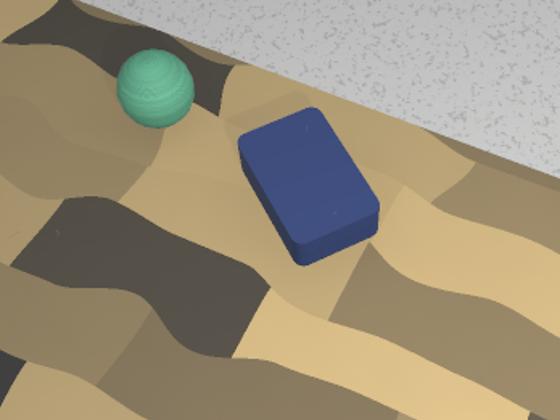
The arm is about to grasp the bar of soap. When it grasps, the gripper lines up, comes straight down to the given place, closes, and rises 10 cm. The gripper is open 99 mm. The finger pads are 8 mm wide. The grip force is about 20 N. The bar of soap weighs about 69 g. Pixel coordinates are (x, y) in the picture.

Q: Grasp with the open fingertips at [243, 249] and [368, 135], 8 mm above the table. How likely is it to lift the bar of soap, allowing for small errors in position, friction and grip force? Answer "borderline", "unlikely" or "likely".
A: likely
